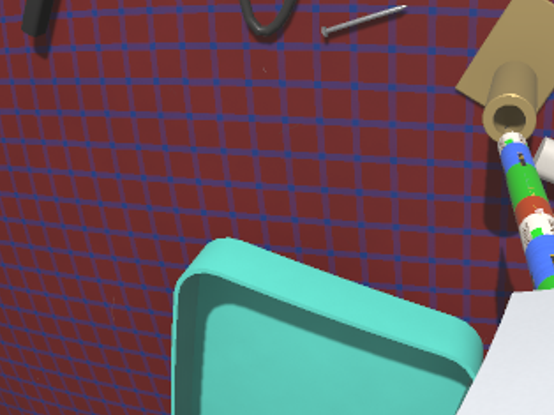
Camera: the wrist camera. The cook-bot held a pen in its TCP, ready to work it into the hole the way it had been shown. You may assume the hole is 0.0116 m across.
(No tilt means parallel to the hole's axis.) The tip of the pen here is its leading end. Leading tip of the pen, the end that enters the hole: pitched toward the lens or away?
Away

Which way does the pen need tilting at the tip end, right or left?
Right

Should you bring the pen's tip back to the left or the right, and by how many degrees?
The right, 8°

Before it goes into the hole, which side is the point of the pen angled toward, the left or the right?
It's angled toward the left.

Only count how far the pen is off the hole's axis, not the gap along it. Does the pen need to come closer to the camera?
No.

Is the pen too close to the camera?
Yes.
